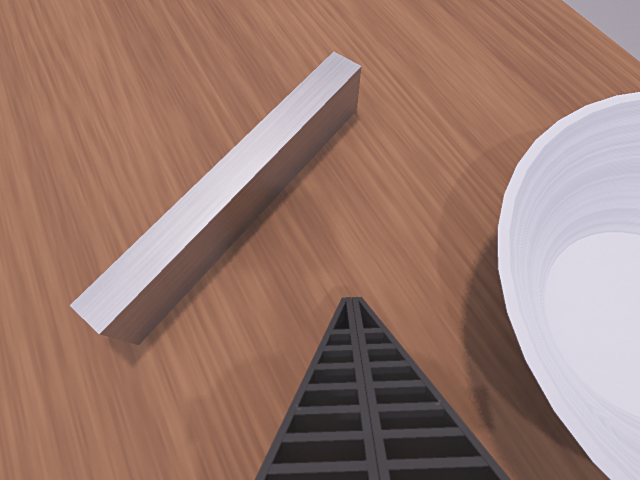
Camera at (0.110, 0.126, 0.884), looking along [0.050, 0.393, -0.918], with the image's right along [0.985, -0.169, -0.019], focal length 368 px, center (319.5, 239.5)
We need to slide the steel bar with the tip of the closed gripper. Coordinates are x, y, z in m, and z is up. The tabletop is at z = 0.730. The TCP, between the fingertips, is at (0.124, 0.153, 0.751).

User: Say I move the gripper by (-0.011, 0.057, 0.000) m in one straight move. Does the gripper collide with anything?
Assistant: No.

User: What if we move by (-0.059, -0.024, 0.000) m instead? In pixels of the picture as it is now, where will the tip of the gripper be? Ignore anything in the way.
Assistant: (190, 415)
